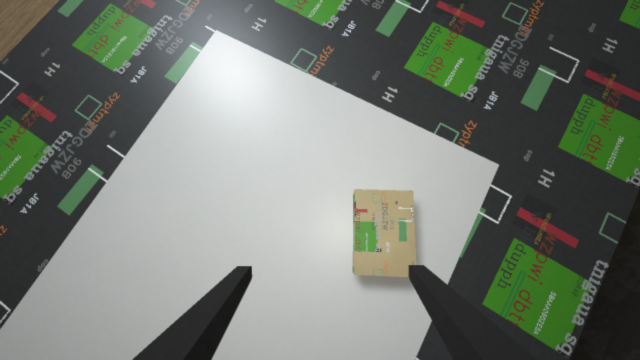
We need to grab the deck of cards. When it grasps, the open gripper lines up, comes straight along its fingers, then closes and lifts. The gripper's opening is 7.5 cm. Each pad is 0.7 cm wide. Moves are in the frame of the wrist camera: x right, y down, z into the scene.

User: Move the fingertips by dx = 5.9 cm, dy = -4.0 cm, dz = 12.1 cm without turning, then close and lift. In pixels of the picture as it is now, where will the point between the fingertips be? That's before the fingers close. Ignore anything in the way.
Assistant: (385, 184)

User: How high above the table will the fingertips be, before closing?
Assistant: 2.6 cm

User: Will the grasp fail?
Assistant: Yes
